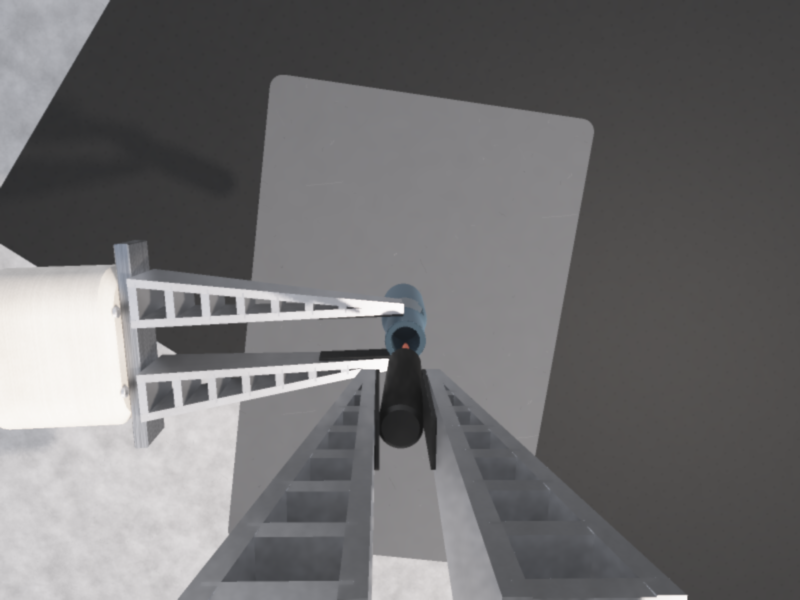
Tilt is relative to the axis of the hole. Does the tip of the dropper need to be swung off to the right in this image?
No.
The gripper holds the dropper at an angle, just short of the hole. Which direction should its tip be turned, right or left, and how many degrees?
Left, 2 degrees
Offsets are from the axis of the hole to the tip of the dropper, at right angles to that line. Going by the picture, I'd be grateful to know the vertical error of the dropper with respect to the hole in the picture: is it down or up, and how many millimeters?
Up, 2.7 mm
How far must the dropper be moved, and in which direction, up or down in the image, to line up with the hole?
2.7 mm down
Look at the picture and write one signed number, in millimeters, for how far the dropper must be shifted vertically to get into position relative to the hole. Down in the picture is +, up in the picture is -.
+2.7 mm
